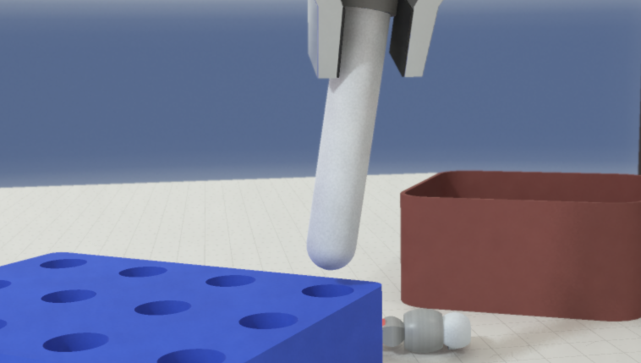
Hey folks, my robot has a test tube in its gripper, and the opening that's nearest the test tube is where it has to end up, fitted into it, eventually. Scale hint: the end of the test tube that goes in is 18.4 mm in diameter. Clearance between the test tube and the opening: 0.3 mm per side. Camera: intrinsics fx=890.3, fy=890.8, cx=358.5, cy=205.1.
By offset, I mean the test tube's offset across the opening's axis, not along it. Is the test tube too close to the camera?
No.
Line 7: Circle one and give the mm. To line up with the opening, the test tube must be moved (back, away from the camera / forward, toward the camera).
Forward, toward the camera, 6 mm
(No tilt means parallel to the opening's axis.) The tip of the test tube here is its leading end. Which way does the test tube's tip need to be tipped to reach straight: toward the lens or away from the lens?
Away from the lens, by 2°.
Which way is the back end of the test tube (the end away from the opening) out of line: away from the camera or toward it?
Away from the camera
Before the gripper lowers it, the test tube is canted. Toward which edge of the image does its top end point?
Right
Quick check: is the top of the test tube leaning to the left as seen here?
No.
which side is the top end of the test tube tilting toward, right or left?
right
